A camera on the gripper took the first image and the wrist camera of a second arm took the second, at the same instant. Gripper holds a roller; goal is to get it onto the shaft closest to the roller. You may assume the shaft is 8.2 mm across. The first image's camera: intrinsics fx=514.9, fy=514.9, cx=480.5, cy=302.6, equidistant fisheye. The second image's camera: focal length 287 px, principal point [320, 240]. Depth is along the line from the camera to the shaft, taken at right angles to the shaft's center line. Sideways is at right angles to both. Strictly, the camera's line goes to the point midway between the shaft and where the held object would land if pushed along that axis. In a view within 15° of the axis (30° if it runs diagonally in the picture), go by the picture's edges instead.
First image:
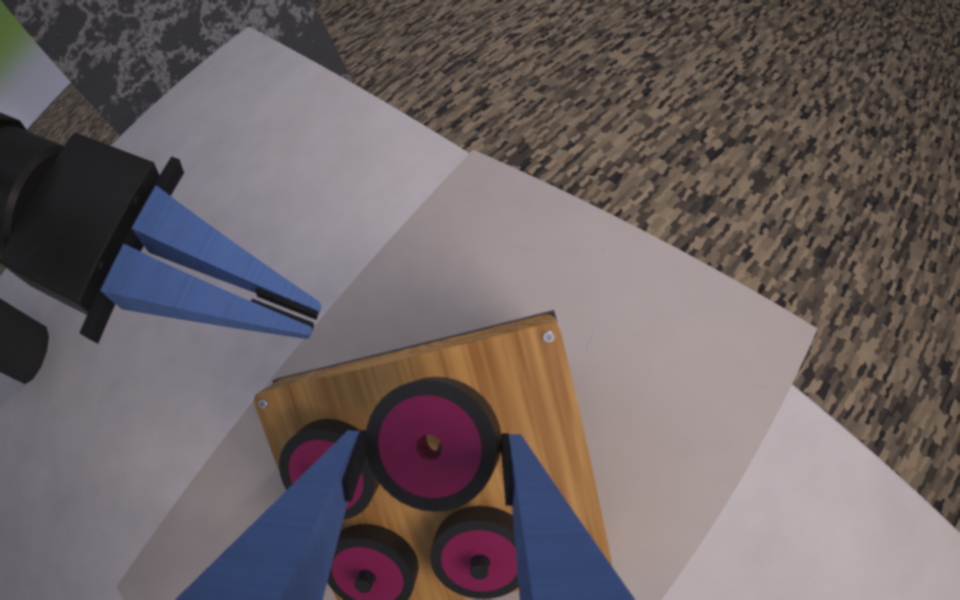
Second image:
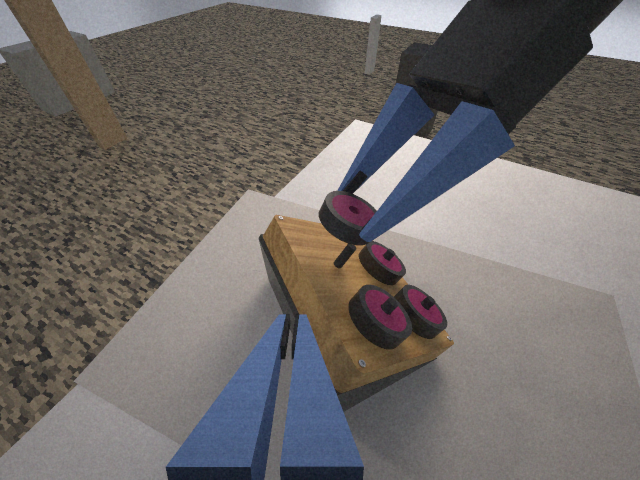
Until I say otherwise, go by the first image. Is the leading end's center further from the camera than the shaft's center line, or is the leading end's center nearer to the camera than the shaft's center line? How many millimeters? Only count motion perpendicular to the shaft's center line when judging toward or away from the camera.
Nearer, 16.7 mm
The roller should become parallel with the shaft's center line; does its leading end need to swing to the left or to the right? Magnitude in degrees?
Left, 8 deg
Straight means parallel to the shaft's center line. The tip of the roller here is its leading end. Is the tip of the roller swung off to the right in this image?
Yes.
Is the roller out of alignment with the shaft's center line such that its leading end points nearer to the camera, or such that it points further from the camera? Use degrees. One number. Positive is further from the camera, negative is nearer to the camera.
8
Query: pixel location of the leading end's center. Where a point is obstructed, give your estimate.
[438, 439]
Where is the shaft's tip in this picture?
[442, 463]
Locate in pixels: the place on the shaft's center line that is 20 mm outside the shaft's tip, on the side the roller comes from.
[434, 486]
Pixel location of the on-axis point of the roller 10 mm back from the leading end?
[431, 445]
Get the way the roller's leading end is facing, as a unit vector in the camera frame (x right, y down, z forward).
[0.16, 0.05, 0.99]
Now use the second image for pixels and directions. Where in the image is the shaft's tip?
[352, 246]
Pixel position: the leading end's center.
[346, 224]
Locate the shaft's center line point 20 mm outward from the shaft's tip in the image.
[367, 227]
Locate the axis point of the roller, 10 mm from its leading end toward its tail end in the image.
[351, 214]
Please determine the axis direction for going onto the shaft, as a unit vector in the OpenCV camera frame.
[-0.52, 0.72, 0.46]
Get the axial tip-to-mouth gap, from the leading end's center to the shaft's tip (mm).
15.4 mm
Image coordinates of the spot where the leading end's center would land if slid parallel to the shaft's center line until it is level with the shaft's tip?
[335, 239]
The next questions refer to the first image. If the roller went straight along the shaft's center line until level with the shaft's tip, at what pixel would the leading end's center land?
[444, 423]
